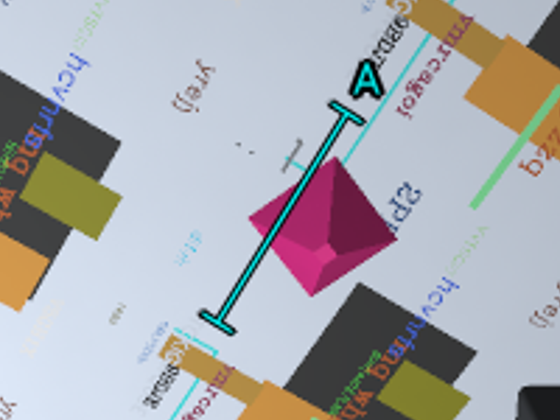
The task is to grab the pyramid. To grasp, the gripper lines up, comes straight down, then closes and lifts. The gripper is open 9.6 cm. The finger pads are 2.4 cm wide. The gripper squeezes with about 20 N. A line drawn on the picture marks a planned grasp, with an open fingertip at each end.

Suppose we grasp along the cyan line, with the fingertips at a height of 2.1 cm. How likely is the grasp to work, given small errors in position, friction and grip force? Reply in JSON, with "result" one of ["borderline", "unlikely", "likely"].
{"result": "unlikely"}
